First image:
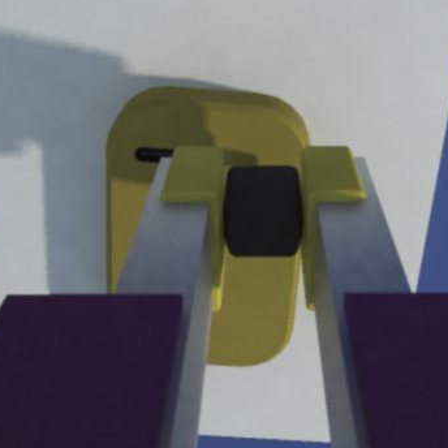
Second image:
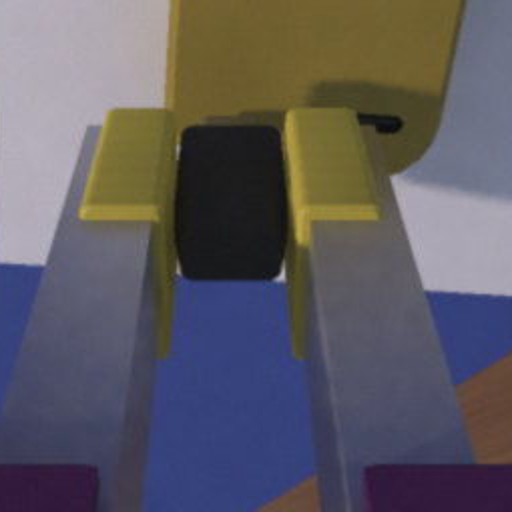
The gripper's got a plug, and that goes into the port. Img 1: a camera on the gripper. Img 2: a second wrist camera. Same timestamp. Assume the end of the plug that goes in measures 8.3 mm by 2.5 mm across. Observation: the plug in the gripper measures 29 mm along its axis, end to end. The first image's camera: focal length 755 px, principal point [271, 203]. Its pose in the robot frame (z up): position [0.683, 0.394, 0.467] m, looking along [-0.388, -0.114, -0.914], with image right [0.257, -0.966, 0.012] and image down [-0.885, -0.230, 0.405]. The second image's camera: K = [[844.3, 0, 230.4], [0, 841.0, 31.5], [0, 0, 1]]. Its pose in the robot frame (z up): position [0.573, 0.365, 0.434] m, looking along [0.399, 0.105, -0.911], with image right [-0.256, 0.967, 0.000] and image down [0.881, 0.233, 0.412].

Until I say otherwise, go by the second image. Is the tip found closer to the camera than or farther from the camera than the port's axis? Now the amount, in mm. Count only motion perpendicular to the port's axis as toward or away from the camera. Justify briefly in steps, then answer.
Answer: The second image: tip at [230, 122], port at [372, 123]
The first image: tip at [262, 171], port at [157, 155]
Let g be the gap along the axis, d the offset away from the second image's camera, and s the offset to the right in the second image
s ≈ -20.0 mm
In the second image it looks -5.4 mm out along the axis: 0.53 g + 0.84 d + 0.13 s = -5.4
In the first image it looks -4.2 mm out along the axis: 0.37 g - 0.79 d + 0.48 s = -4.2
Solving: g = 3.2 mm, d = -5.3 mm
Answer: closer, 5.3 mm
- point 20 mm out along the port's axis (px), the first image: [142, 196]
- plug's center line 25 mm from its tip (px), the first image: [263, 227]
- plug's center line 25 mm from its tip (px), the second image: [230, 234]
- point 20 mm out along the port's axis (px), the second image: [397, 206]
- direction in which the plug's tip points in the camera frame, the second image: [0.00, -0.41, 0.91]
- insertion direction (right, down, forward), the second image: [0.00, -0.41, 0.91]
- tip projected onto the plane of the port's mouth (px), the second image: [230, 111]
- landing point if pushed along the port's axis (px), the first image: [262, 165]
